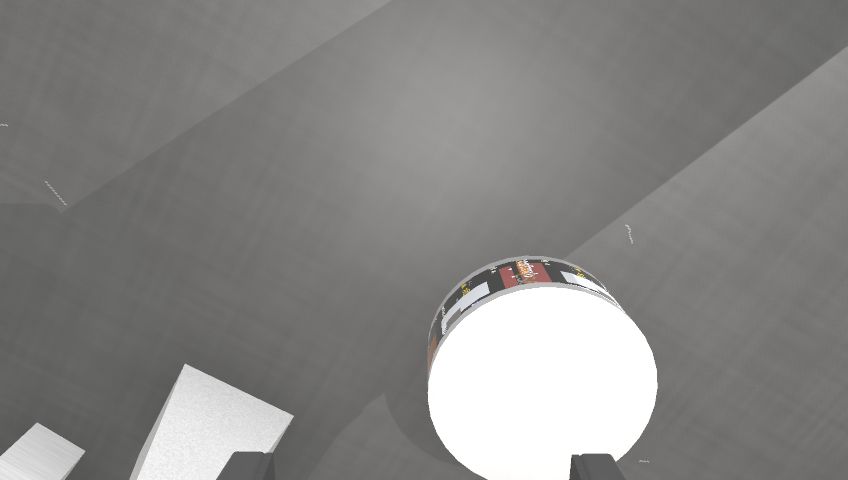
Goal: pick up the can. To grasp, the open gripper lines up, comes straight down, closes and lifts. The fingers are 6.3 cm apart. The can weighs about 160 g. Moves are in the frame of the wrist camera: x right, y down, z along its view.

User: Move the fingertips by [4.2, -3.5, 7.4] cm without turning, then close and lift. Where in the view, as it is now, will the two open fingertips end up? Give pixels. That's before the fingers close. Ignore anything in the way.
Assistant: [453, 286] and [637, 287]

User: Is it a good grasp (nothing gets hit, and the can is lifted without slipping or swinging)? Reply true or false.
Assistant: false

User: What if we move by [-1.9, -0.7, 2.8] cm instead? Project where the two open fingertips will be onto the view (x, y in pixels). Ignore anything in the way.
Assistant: [232, 404] and [471, 405]

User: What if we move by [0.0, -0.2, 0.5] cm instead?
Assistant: [281, 459] and [563, 461]

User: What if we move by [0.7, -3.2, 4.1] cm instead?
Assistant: [338, 304] and [559, 306]

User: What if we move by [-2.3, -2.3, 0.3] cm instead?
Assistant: [172, 364] and [458, 366]

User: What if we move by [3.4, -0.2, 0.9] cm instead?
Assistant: [434, 452] and [708, 453]

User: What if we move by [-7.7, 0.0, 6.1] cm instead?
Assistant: [85, 398] and [282, 399]

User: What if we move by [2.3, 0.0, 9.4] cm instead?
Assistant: [399, 374] and [566, 375]

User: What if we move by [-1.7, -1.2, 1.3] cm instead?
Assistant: [217, 404] and [482, 405]
